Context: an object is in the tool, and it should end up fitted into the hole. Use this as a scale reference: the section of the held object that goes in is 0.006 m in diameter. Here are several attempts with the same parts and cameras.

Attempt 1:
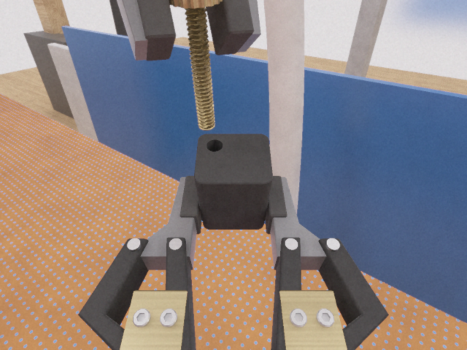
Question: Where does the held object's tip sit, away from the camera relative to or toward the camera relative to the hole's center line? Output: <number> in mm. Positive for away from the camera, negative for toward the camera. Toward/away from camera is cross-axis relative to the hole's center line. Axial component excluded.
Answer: -0.8
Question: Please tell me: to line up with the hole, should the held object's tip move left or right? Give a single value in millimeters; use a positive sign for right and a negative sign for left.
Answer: +2.2
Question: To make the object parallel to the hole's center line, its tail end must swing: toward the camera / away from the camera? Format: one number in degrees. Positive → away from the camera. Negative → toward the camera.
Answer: -7

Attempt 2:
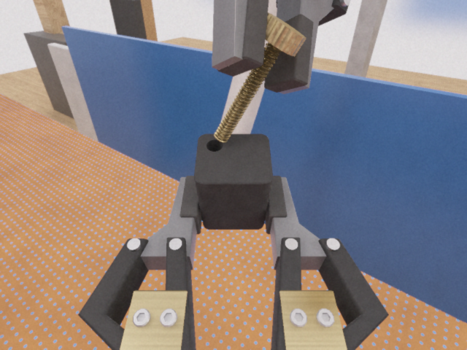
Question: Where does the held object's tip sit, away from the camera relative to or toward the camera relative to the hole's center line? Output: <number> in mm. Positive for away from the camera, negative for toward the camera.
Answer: +2.2
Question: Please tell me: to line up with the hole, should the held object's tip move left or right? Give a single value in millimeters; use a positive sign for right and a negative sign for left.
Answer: -2.5
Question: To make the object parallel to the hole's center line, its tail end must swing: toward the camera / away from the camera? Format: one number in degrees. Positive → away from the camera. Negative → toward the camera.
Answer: -12
